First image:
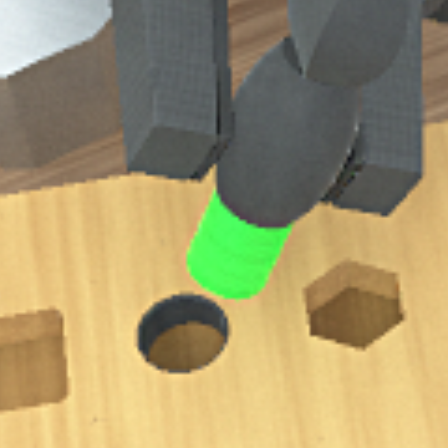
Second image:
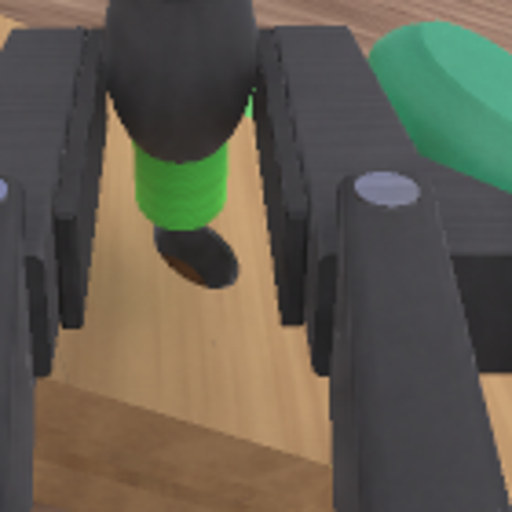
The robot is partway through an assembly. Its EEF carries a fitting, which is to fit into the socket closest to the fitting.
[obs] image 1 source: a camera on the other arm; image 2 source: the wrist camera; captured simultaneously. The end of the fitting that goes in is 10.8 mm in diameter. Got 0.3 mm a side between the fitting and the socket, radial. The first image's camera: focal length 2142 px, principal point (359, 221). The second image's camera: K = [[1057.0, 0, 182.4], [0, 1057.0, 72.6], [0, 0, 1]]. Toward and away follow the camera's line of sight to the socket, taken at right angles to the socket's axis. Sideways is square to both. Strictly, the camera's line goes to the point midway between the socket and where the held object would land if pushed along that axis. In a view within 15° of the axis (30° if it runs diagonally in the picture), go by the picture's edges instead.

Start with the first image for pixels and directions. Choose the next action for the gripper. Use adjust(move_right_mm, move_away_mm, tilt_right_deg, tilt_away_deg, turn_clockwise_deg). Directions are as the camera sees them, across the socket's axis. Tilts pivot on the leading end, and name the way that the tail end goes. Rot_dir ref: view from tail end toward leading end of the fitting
adjust(-7.1, -1.9, -29, -12, 0)

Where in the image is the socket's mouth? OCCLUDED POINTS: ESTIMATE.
(182, 333)

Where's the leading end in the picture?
(224, 272)

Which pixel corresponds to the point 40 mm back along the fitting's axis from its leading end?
(337, 24)

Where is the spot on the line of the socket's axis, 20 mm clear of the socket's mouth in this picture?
(160, 247)

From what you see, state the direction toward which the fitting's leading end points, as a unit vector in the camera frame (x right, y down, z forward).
[-0.37, 0.74, 0.56]

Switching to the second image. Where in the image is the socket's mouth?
(196, 250)

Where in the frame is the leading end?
(181, 195)

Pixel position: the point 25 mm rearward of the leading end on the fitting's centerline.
(180, 41)

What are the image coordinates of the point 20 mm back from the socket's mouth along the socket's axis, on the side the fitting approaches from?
(277, 134)

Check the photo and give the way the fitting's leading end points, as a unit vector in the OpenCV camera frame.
[0.00, 0.70, 0.71]

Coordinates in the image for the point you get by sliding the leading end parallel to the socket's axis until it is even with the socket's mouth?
(147, 246)

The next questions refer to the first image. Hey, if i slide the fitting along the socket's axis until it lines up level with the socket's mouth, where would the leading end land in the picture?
(232, 308)
